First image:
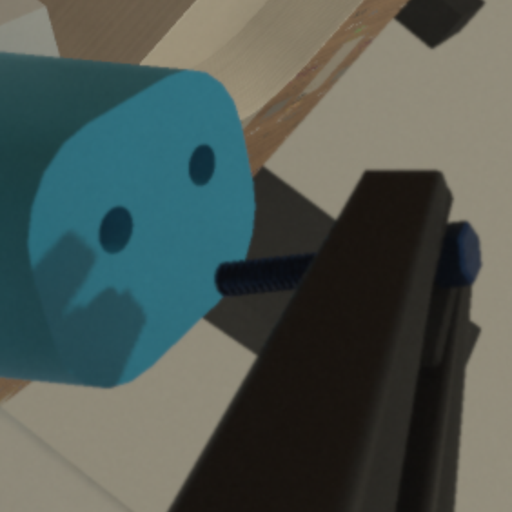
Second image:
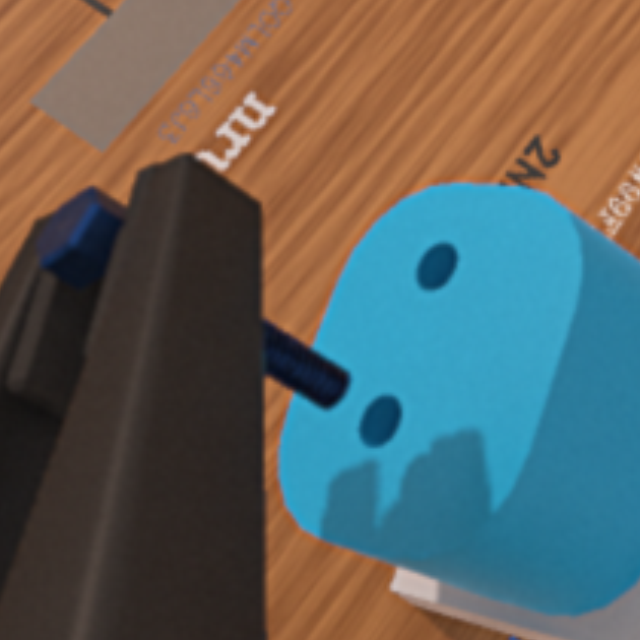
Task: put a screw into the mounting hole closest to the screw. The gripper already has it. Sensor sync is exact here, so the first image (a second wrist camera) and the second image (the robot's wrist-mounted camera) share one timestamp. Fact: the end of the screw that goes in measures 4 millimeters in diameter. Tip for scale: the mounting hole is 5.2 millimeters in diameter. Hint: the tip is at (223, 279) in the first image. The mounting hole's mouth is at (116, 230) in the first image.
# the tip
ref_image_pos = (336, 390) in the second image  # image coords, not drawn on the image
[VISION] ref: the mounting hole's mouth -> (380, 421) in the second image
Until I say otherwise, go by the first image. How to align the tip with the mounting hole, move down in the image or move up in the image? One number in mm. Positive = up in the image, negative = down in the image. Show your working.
Tip at (223, 279), mounting hole at (116, 230)
Gap along the axis ≈ 10.9 mm
Pushed straight in, it lands at (126, 269)
Its miss has a component of 38.8 px down in the image
Scale that way ≈ 9.37 px/mm
Offset = 38.8 / 9.37 = 4.1 mm
Final answer: 4.1
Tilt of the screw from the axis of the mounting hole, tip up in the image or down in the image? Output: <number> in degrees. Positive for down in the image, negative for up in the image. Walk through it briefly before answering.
Tip at (223, 279)
20 mm back along its center line: (406, 259)
If it were straight, that would be at (403, 297)
The difference has a component of 38.1 px up in the image
At about 9.28 px/mm, that's 38.1 / 9.28 = 4.1 mm
Its rear end leans asin(4.1 / 20) = 12° that way, so its tip points down in the image
Final answer: 12
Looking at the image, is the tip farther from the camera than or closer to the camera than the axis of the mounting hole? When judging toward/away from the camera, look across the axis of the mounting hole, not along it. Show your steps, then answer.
The first image: tip at (223, 279), mounting hole at (116, 230)
The second image: tip at (336, 390), mounting hole at (380, 421)
Let g be the gap along the axis, d the offset away from the first image's camera, and s the offset downward in the first image
s ≈ 4.1 mm
In the first image it looks 10.5 mm out along the axis: 0.82 g + 0.58 d - 0.01 s = 10.5
In the second image it looks -0.8 mm across the axis (down is positive): -0.89 d + 0.45 s = -0.8
Solving: g = 10.8 mm, d = 3.0 mm
Final answer: farther
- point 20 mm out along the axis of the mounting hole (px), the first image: (298, 248)
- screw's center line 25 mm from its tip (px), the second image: (89, 239)
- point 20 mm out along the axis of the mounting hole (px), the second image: (218, 347)
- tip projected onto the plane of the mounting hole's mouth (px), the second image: (419, 429)
